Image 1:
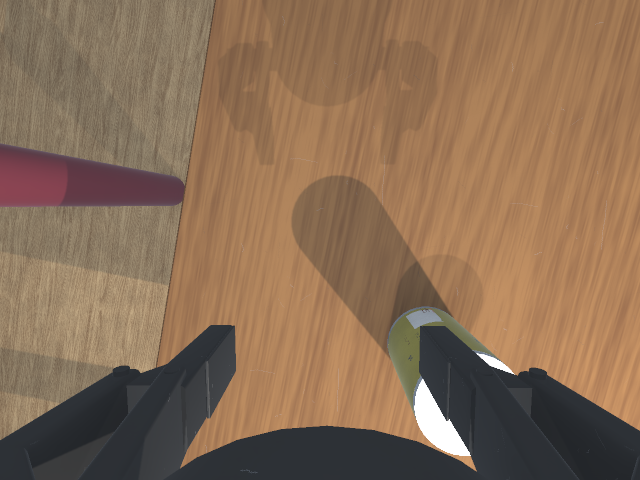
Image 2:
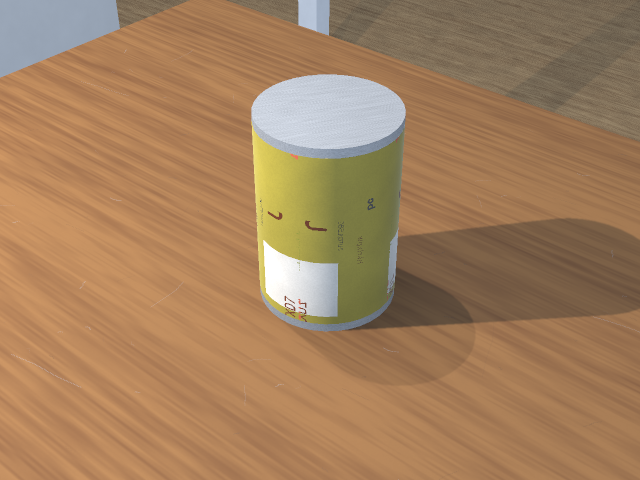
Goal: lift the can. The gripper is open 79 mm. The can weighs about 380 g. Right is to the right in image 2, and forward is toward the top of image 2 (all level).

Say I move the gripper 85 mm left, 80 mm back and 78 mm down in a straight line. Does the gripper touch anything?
No.
